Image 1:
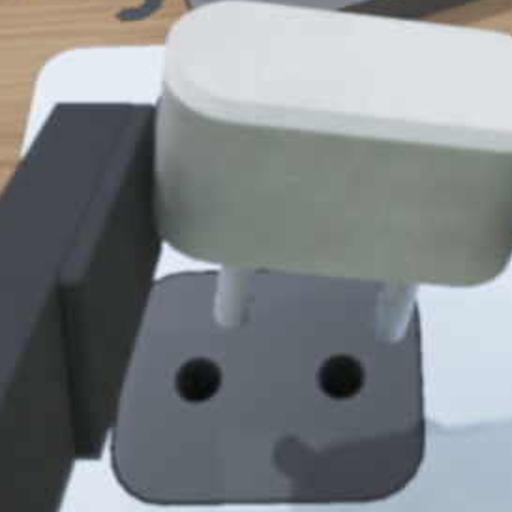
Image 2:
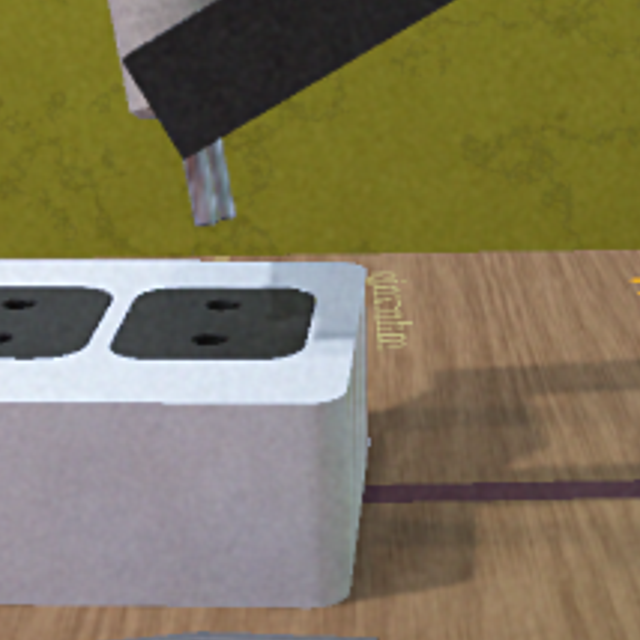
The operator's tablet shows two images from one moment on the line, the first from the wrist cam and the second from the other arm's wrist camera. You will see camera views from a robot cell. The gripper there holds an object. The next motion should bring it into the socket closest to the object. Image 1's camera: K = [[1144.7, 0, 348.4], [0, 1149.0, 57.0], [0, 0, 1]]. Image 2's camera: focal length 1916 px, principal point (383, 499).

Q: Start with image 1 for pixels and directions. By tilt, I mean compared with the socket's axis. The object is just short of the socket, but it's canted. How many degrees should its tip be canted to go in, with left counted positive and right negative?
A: -14°

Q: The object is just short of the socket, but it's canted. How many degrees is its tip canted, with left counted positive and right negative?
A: +14°

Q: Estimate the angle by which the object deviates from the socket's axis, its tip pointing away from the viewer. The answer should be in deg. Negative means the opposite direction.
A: -7

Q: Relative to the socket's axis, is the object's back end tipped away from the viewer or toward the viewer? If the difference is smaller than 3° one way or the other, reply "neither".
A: away
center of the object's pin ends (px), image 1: (309, 323)
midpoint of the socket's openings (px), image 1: (269, 378)
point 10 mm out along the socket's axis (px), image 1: (261, 345)
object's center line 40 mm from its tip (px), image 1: (366, 81)
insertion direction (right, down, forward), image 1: [0.05, 0.63, 0.78]
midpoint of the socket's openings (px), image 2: (216, 321)
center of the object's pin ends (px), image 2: (216, 222)
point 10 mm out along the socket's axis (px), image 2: (213, 265)
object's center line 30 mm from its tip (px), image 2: (183, 46)
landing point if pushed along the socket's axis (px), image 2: (220, 310)
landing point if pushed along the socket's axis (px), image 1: (318, 376)

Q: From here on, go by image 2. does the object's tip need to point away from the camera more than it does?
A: yes

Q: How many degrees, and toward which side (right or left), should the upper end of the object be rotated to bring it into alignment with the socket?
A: 8° to the right
